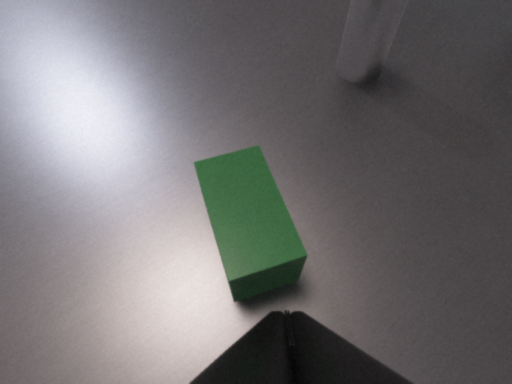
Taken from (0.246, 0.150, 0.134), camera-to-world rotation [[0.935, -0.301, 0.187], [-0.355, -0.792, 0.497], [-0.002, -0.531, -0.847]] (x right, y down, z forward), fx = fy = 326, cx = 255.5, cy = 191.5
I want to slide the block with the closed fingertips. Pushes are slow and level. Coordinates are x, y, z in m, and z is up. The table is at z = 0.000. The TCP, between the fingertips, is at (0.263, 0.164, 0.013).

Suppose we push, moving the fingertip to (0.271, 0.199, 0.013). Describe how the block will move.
It slides, and turns counterclockwise by about 10° (seen from above).

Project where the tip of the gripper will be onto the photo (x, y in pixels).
(270, 237)

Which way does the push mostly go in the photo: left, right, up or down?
up

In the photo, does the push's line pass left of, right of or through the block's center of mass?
Right of it
